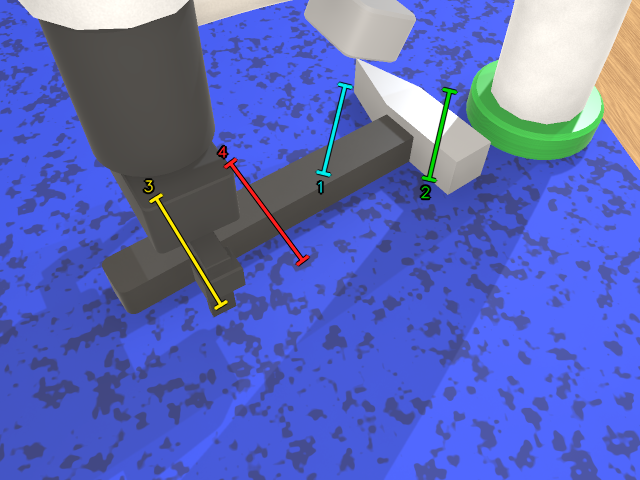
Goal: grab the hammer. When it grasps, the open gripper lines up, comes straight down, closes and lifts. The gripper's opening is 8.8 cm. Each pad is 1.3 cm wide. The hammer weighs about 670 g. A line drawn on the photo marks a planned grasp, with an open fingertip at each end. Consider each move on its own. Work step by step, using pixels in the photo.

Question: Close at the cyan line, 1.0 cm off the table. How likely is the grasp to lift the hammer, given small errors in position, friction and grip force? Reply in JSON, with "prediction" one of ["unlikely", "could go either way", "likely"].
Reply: Open fingertips: (323, 173) and (345, 85)
Way in: a finger hits the hammer at (312, 163).
Answer: {"prediction": "unlikely"}

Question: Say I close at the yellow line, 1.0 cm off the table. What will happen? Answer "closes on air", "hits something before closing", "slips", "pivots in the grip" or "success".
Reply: Open fingertips: (156, 198) and (220, 304)
Way in: clear.
The fingers overlap it by 1.2 cm from their tips.
Width at the pads: 2.6 cm
Once gripped, the pads press on it head-on.
Weight: about 670 g
Center of mass: (405, 135), 15.9 cm horizontally from the middle of where it's gripped
That's more twist than the pads can resist.
Answer: pivots in the grip
